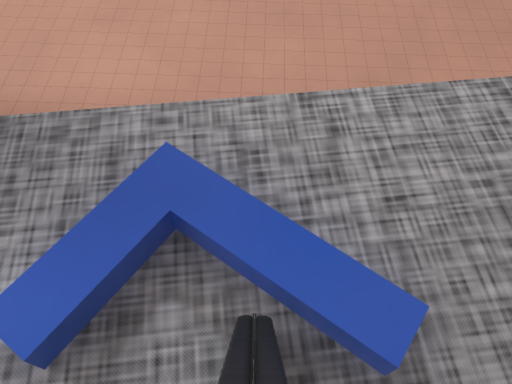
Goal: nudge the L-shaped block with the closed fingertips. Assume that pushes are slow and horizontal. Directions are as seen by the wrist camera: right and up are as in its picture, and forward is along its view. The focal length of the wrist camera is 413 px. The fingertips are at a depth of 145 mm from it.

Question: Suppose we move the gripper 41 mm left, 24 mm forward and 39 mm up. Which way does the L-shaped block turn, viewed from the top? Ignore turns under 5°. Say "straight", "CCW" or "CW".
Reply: straight

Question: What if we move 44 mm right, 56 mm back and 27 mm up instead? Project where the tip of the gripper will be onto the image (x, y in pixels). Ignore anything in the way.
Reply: [460, 280]

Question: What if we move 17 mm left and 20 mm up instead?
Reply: [204, 267]
